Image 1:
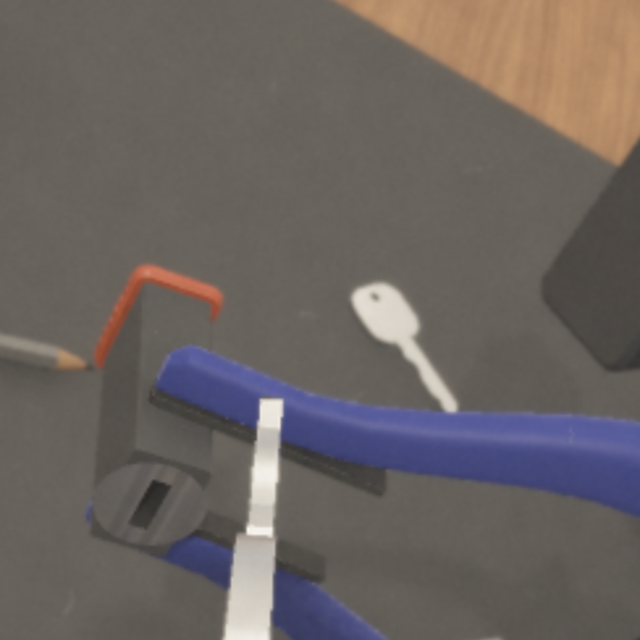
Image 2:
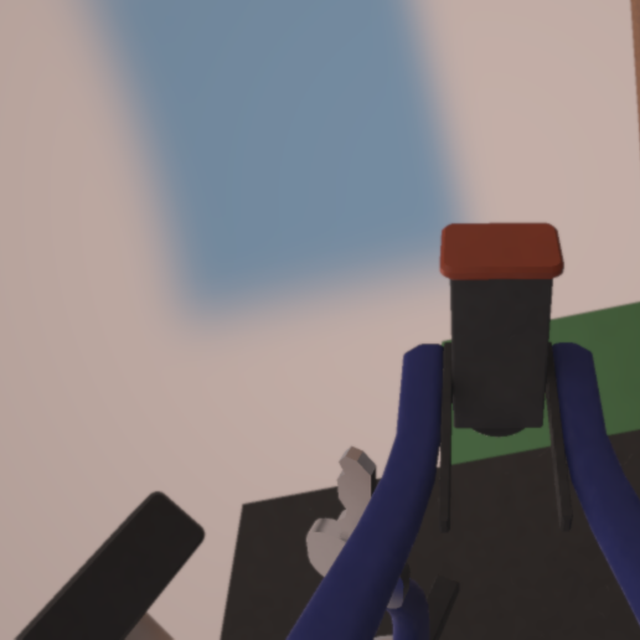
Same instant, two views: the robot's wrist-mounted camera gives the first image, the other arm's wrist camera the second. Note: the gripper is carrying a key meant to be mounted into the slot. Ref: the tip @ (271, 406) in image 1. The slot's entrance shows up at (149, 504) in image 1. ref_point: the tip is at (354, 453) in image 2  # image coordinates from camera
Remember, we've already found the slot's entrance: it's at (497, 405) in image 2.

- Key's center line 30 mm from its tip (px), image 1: (255, 583)
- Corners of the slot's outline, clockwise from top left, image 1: (152, 479), (172, 485), (146, 529), (127, 524)
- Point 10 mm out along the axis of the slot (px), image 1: (147, 564)
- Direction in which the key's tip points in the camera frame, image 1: [0.08, -0.51, 0.86]
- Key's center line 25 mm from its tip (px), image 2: (356, 520)
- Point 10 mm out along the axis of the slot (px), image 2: (496, 442)
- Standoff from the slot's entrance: 7.8 mm
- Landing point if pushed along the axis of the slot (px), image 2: (350, 424)
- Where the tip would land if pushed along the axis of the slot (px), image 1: (269, 361)
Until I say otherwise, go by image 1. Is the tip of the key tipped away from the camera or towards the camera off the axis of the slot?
Away
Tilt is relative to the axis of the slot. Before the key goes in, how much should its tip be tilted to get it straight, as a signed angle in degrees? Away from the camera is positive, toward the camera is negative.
-7.6°
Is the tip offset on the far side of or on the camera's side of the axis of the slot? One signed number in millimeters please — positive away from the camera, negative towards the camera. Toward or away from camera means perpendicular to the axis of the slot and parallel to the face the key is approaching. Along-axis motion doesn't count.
-22.7
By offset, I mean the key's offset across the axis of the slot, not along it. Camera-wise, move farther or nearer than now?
Farther
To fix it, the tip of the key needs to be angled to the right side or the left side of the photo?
It needs to be angled to the left side.
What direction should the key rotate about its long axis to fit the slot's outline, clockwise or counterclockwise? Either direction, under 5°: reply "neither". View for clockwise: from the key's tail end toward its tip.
Clockwise
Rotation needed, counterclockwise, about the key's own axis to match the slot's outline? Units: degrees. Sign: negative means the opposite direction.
-22.3
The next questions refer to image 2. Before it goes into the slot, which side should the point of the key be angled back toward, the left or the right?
It should be angled back toward the left.
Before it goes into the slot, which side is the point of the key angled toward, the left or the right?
It's angled toward the right.
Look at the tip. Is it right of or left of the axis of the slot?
Left
